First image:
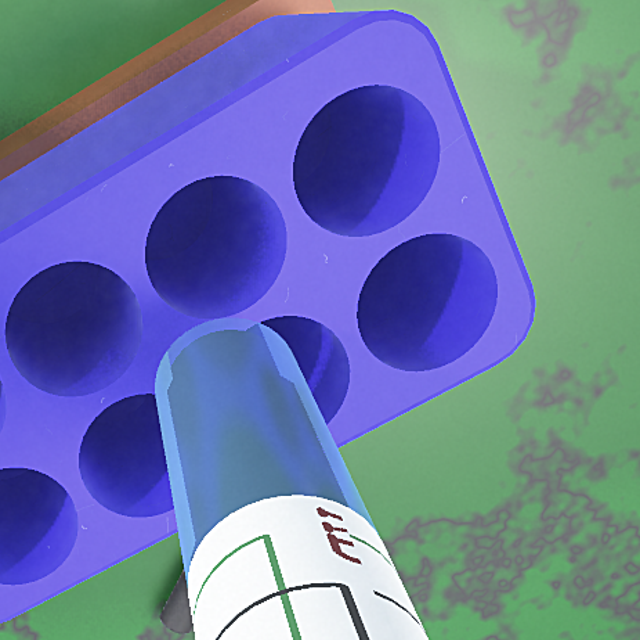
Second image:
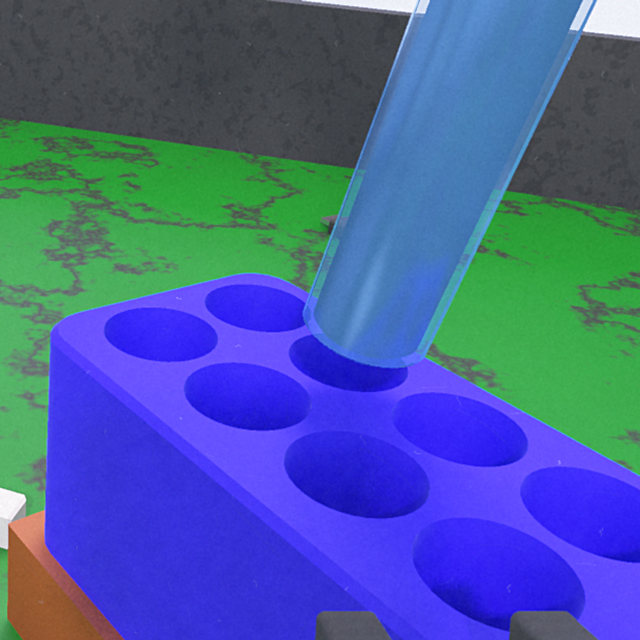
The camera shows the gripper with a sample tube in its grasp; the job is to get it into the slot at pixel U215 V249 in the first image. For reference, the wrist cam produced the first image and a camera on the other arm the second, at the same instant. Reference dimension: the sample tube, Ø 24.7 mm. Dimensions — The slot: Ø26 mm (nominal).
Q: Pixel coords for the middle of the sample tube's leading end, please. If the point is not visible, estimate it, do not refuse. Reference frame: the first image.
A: (224, 382)
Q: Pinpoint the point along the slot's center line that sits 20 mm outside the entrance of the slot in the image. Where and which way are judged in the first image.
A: (243, 270)
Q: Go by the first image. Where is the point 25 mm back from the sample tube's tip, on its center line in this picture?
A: (243, 442)
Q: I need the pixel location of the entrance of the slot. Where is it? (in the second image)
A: (247, 394)
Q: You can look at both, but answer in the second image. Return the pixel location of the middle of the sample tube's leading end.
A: (362, 333)
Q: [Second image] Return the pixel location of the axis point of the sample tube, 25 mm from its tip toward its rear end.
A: (411, 219)
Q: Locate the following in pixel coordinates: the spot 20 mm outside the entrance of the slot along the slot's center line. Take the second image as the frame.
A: (262, 305)
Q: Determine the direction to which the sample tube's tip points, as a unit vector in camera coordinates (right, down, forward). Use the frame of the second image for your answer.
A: [-0.18, 0.78, 0.61]
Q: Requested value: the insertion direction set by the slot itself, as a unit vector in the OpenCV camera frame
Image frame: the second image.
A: [-0.07, 0.84, 0.53]
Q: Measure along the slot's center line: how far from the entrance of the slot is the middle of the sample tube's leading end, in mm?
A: 14.5 mm
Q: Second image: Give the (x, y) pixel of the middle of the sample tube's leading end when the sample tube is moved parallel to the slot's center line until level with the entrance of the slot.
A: (347, 396)
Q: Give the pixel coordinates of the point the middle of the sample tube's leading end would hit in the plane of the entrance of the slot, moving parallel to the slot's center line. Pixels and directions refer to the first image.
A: (206, 360)
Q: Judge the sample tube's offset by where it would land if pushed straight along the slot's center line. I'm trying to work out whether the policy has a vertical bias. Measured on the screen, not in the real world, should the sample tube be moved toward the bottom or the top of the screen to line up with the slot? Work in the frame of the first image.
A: Top
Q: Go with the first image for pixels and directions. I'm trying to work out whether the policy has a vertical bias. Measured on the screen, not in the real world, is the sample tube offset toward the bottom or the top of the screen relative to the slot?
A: Bottom
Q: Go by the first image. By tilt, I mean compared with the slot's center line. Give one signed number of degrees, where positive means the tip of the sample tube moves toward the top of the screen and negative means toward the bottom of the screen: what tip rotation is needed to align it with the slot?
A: -6
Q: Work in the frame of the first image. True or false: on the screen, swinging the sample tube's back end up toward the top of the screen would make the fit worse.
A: False
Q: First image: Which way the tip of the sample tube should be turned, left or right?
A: It should be turned to the left.
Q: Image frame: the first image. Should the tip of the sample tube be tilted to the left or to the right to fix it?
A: The tip should be tilted to the left.
